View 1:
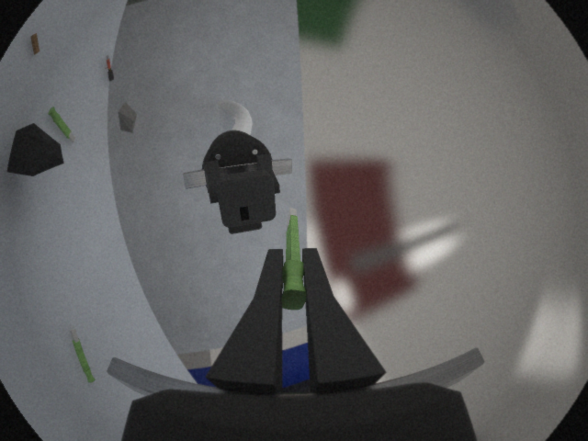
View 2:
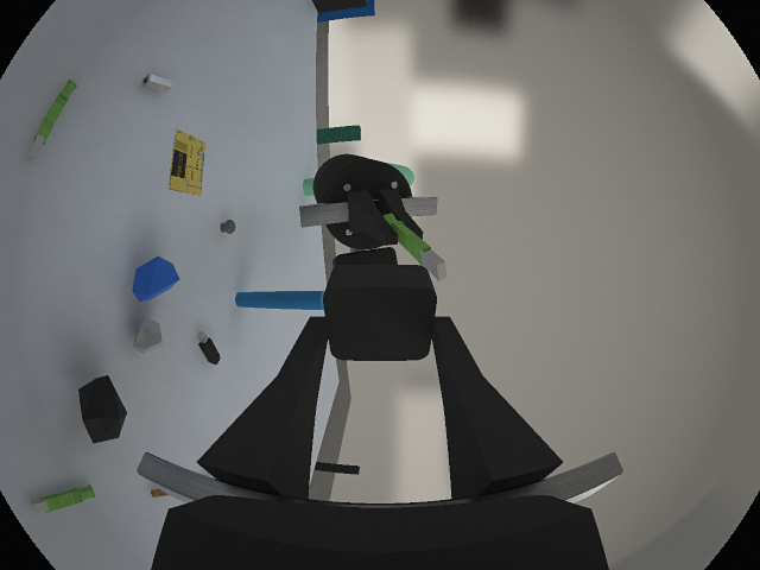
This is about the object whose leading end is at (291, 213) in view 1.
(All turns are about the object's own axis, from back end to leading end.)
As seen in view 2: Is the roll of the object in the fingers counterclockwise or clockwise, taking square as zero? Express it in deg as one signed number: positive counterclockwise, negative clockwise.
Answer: 14.5
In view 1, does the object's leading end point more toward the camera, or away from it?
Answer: Away
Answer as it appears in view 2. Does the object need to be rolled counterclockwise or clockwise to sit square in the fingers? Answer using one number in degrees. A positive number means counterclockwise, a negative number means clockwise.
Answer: -14.5
